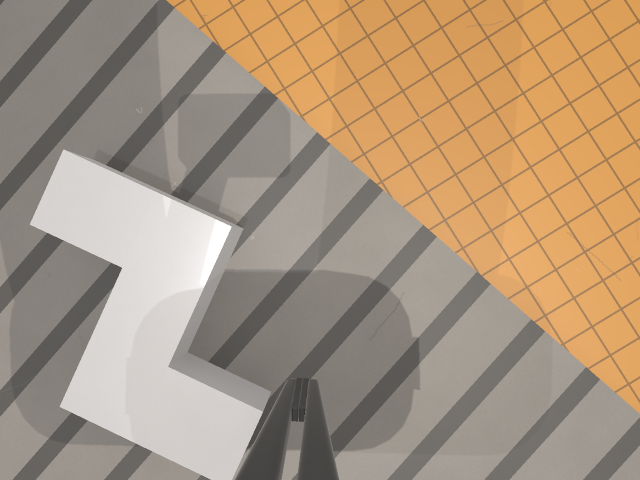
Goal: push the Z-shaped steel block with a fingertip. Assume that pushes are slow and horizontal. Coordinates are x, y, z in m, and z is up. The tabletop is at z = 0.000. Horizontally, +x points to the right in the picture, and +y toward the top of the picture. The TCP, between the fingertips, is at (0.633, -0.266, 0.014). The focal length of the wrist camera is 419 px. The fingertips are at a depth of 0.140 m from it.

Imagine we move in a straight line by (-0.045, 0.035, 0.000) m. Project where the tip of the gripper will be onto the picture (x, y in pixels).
(170, 280)

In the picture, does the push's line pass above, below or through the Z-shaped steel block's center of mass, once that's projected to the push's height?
Above it

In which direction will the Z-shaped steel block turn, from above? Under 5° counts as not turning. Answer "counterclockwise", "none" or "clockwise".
counterclockwise

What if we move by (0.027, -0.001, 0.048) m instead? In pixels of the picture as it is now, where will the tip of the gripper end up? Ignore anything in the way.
(408, 464)

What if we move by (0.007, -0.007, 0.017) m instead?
(322, 427)
